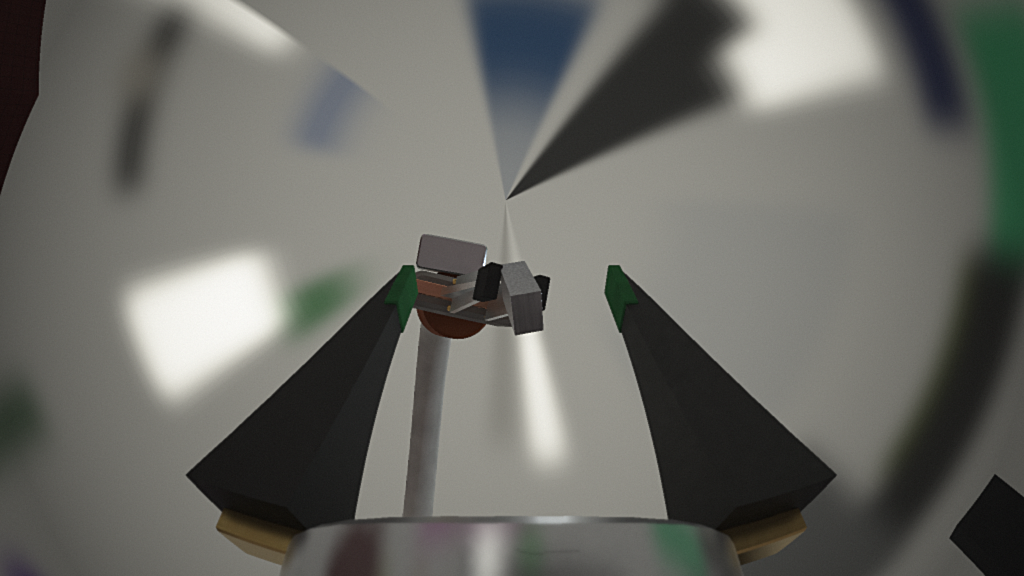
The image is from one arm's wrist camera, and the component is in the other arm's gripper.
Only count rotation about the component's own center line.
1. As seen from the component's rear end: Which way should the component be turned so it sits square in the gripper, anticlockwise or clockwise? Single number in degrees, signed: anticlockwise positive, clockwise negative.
25

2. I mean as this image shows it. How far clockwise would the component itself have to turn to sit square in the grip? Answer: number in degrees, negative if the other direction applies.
25

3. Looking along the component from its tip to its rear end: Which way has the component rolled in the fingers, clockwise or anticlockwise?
Anticlockwise

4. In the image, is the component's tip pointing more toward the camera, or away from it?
Toward
